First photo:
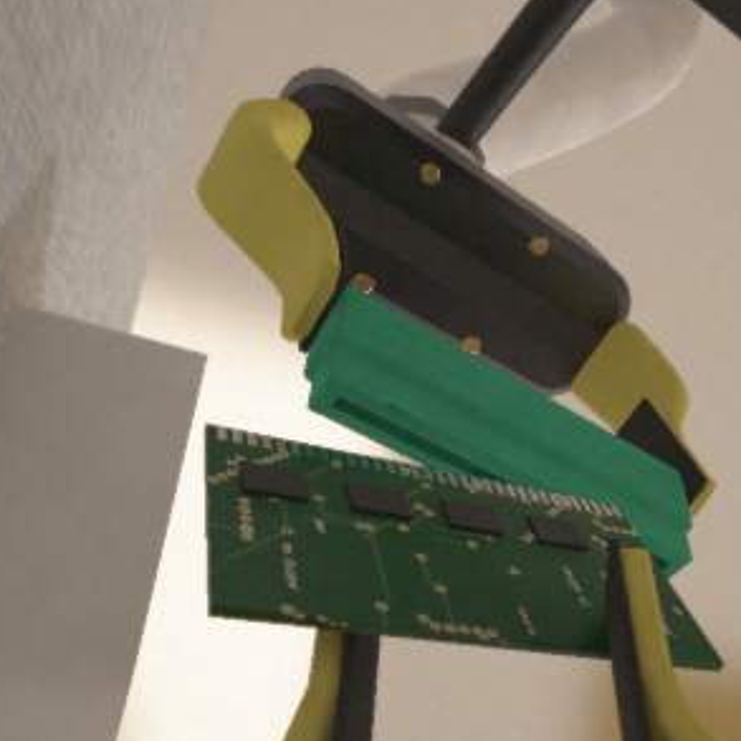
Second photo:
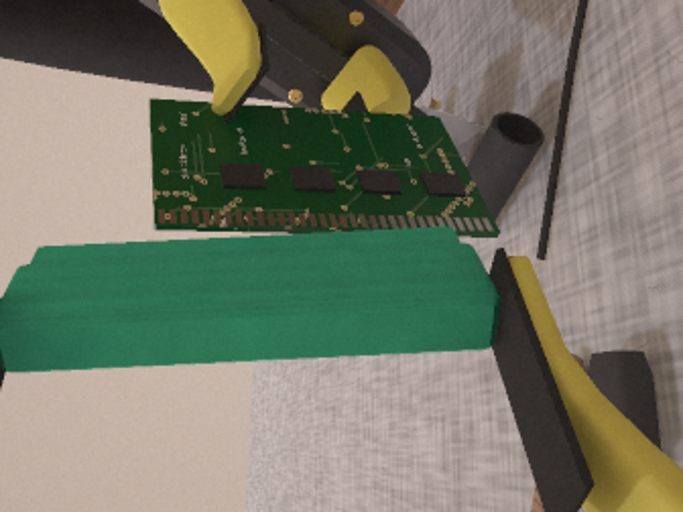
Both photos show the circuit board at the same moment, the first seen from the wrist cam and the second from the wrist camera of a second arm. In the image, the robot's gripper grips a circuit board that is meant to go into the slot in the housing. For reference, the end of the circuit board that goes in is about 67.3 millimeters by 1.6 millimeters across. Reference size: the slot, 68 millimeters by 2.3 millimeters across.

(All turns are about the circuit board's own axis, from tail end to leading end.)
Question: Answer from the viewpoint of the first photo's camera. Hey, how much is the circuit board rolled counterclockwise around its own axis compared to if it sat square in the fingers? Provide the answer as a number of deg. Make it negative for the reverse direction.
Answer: -26
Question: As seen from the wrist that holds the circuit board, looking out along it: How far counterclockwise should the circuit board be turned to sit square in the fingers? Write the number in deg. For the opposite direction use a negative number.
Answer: 26
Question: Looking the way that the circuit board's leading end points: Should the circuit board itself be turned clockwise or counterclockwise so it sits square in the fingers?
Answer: Counterclockwise
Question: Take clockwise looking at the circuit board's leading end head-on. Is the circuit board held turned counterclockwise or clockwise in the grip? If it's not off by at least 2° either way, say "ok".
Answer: Counterclockwise
